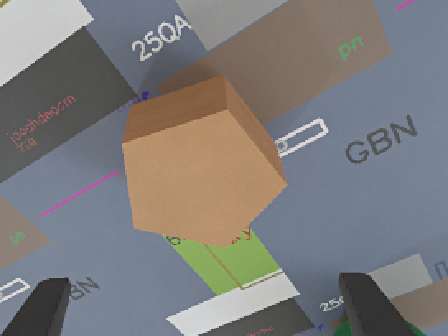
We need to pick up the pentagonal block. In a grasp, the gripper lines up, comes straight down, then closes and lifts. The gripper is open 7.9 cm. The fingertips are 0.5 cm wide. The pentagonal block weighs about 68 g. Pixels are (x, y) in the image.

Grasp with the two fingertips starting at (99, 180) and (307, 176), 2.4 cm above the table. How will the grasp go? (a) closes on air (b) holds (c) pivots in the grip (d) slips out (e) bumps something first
b
